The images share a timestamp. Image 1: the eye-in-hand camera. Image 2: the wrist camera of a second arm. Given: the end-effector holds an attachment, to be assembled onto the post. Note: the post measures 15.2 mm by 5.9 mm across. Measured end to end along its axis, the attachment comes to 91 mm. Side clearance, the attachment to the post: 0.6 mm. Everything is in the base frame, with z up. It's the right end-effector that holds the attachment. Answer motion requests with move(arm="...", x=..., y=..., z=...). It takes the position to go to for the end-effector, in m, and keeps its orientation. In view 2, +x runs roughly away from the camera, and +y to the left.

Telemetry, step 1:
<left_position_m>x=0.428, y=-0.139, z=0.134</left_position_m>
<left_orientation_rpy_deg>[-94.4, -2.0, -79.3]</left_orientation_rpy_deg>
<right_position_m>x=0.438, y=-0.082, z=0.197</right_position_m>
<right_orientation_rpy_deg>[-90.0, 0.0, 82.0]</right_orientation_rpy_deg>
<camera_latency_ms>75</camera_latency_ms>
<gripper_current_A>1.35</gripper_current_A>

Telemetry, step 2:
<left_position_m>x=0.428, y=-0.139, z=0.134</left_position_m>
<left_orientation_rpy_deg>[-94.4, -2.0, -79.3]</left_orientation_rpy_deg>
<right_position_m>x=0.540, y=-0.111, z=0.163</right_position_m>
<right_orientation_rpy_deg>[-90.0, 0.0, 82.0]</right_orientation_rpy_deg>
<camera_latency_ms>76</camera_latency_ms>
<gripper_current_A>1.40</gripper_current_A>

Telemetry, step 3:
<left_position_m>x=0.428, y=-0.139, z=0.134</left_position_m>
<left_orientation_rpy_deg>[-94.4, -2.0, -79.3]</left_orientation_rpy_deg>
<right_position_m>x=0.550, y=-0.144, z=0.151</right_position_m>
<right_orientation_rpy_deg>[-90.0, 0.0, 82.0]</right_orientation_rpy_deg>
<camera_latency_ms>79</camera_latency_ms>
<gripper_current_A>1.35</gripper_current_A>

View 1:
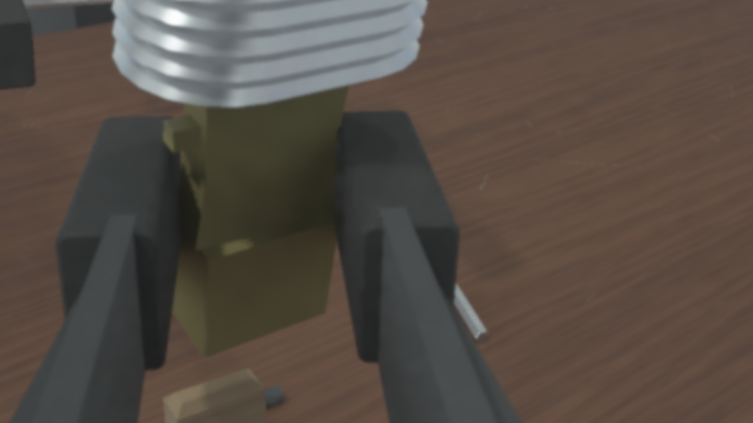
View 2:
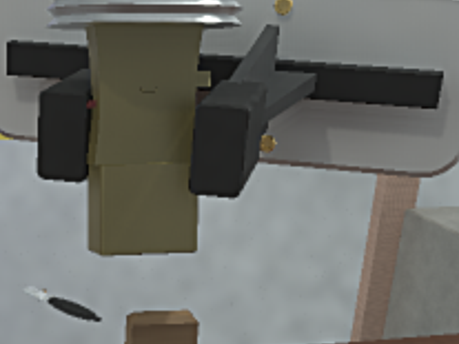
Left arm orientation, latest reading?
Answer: [-94.4, -2.0, -79.3]
